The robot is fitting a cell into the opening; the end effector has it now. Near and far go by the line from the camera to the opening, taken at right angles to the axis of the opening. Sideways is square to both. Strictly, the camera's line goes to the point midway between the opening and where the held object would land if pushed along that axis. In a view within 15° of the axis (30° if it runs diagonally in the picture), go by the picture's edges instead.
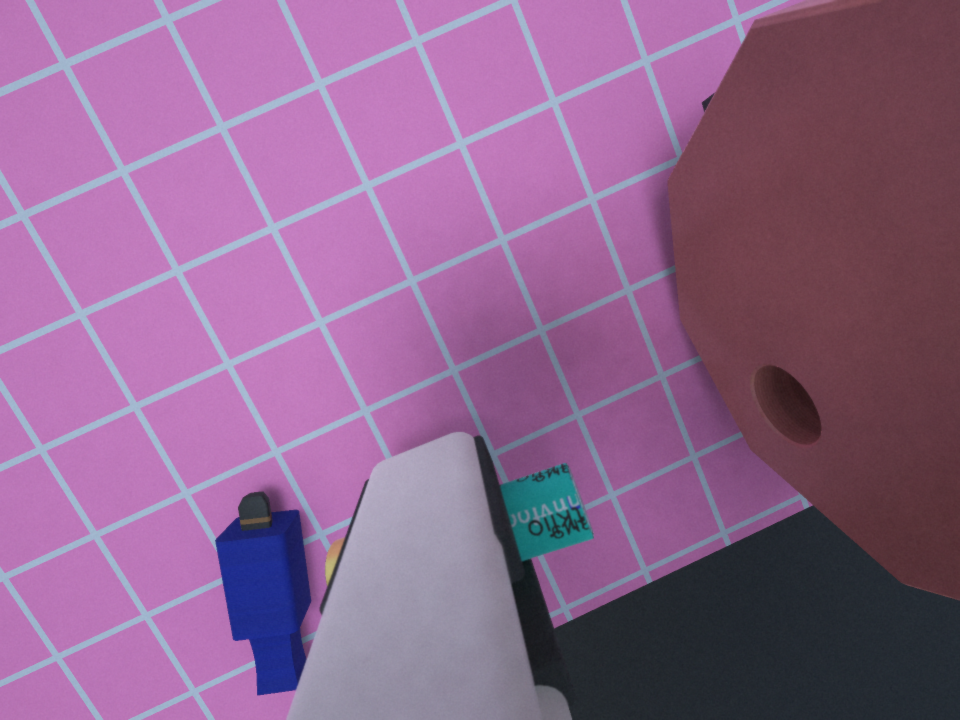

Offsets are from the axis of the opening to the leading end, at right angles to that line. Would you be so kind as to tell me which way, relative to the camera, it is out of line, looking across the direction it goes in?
Toward the camera

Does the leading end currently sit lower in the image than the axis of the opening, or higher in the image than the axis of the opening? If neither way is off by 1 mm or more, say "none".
Lower

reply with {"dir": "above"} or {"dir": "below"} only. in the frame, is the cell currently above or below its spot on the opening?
{"dir": "below"}

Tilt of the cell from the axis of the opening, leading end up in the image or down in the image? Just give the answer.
Down

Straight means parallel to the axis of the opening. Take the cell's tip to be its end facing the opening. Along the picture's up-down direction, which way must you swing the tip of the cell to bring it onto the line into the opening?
Upward

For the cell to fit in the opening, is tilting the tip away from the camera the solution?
Yes

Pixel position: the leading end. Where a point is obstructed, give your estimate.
(581, 499)

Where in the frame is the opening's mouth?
(782, 405)

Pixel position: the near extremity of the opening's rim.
(807, 395)

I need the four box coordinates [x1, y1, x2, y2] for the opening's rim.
[751, 366, 818, 445]

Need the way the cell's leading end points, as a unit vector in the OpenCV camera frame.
[0.93, -0.35, -0.13]

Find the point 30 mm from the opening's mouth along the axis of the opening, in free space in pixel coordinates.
(640, 463)

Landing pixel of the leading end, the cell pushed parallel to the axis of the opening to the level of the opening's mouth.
(790, 412)
